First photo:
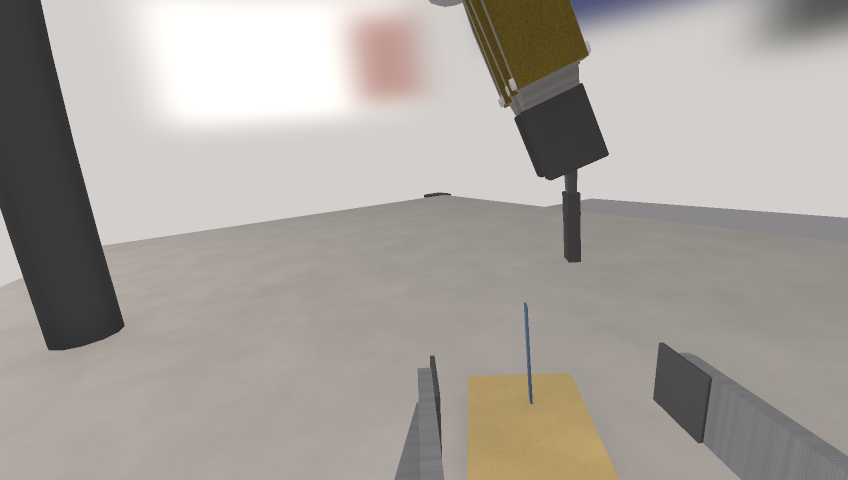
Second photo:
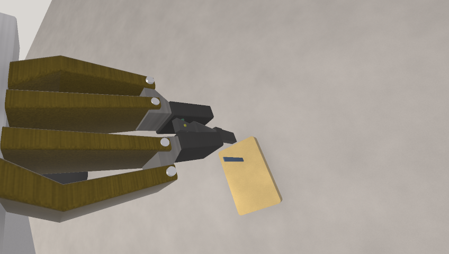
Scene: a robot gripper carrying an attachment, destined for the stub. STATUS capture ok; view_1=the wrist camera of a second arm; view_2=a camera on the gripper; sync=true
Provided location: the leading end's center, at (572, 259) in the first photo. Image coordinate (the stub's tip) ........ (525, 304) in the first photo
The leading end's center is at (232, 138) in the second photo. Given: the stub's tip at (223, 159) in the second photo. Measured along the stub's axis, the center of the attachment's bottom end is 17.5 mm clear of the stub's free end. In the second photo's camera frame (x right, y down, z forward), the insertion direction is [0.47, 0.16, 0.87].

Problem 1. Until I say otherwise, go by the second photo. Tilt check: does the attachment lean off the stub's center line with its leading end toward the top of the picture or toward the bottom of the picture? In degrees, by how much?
1 deg up
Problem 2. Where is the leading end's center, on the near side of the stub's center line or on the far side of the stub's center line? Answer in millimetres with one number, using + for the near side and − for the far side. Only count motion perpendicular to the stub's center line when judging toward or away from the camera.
16
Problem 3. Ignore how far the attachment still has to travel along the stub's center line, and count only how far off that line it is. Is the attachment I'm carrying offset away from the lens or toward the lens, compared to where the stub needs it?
It's offset toward the lens.
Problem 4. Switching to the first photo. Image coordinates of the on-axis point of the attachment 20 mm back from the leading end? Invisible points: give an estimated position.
(571, 219)
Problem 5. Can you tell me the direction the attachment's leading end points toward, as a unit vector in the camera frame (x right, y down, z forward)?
[0.11, 0.97, 0.22]
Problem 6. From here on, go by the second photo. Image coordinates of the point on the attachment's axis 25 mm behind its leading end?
(219, 135)
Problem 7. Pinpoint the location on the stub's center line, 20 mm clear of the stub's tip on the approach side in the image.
(214, 159)
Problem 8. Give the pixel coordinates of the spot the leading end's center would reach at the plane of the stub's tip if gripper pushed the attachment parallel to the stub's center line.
(240, 140)
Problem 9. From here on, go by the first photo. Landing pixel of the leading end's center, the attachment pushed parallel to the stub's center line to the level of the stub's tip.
(573, 293)
